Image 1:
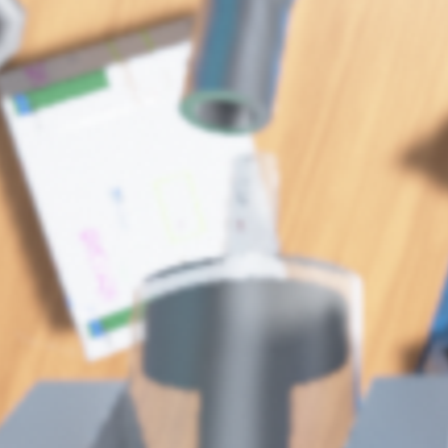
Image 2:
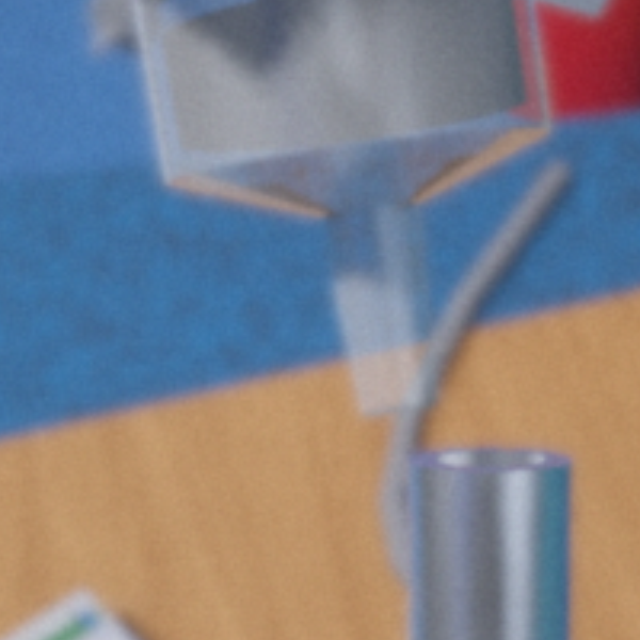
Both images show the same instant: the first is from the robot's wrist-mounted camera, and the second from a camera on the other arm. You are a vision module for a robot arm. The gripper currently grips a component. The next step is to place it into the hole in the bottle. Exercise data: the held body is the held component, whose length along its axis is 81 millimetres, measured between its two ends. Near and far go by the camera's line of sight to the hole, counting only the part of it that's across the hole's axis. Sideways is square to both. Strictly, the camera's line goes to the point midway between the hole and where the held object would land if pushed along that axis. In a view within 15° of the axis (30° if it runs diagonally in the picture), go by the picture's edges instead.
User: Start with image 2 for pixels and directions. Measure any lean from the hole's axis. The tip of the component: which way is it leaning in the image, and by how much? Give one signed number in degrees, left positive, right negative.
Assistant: -8.6°
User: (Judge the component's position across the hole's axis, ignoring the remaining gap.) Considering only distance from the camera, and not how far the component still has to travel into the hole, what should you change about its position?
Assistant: Move it closer to the camera
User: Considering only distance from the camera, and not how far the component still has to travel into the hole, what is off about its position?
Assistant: It is too far from the camera
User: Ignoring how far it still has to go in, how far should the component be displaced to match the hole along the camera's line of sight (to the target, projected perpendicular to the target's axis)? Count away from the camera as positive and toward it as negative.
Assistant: -2.4 mm
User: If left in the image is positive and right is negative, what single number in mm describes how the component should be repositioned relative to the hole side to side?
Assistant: -5.2 mm
